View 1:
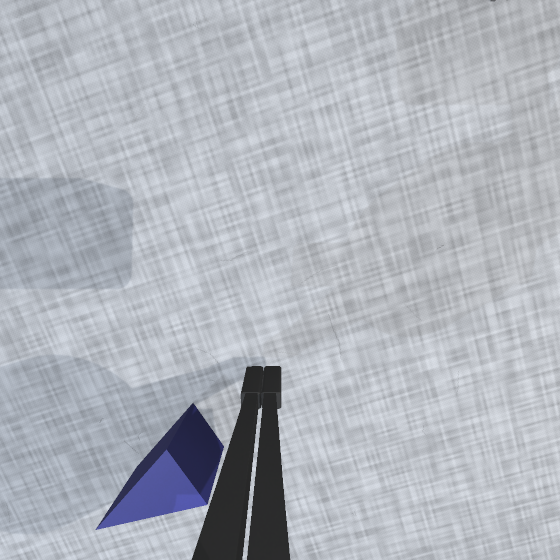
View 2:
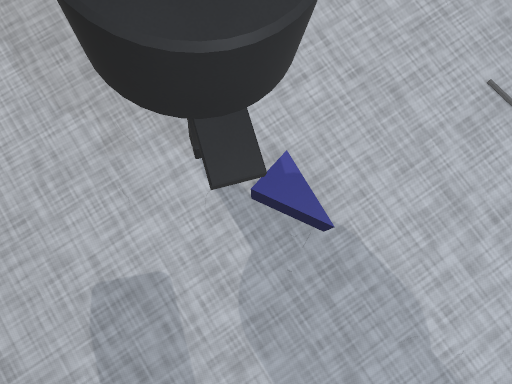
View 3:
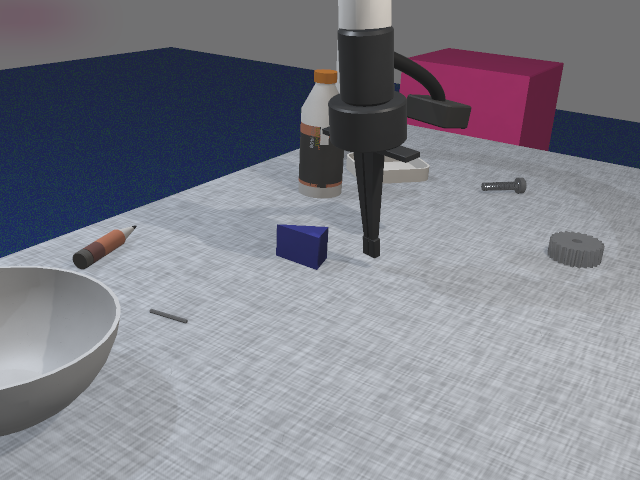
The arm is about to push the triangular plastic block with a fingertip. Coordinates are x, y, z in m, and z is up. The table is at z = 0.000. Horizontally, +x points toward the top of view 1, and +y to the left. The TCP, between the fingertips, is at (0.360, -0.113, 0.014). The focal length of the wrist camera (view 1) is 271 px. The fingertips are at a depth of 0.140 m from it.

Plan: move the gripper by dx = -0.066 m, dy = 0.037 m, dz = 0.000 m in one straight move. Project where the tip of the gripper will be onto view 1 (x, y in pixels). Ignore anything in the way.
(197, 486)

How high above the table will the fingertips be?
0.014 m

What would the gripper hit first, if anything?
The triangular plastic block
